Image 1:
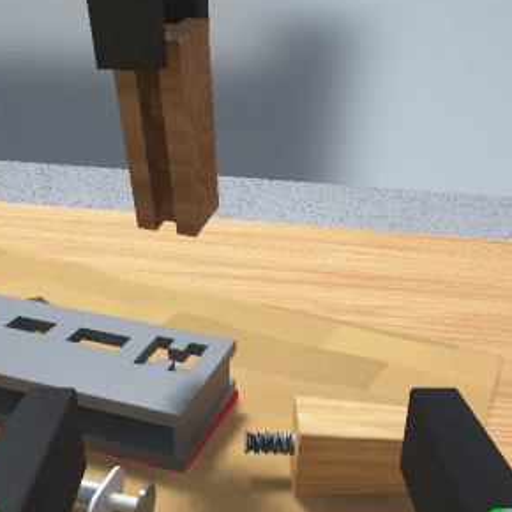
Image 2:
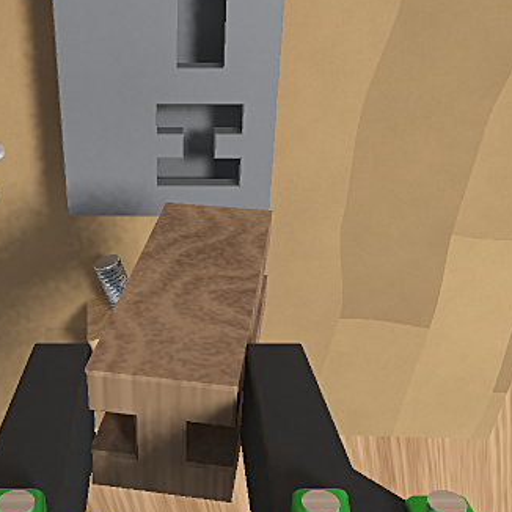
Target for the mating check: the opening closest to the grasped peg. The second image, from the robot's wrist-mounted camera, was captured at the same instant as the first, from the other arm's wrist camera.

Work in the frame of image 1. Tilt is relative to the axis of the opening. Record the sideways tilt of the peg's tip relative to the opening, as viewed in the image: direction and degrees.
Right, 4°
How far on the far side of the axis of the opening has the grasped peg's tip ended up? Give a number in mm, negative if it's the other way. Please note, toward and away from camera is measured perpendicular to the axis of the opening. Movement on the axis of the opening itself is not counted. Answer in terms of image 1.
0.2
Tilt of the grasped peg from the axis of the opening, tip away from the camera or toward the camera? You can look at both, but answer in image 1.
Away
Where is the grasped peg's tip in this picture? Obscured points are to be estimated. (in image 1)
[179, 217]
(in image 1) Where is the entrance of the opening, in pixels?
[171, 353]
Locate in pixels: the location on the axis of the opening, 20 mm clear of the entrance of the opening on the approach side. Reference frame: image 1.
[169, 314]
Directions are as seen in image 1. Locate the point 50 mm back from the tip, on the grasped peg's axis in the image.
[165, 89]
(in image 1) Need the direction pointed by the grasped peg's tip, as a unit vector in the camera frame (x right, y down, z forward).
[0.03, 0.73, 0.68]
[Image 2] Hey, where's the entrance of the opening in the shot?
[198, 146]
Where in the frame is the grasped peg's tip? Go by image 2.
[217, 253]
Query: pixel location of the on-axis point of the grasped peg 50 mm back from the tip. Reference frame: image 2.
[180, 372]
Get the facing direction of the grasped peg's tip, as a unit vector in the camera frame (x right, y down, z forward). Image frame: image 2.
[0.19, -0.52, 0.83]
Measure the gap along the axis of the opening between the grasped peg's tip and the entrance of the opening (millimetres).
62.8 mm
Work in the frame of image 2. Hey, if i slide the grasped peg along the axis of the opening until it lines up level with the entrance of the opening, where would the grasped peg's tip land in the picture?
[206, 162]
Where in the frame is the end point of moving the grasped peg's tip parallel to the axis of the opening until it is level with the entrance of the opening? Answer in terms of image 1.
[183, 353]
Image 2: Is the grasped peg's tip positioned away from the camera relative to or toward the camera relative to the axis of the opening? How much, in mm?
Away, 5.3 mm
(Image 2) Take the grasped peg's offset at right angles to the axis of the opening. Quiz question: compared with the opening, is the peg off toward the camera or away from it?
Away from it
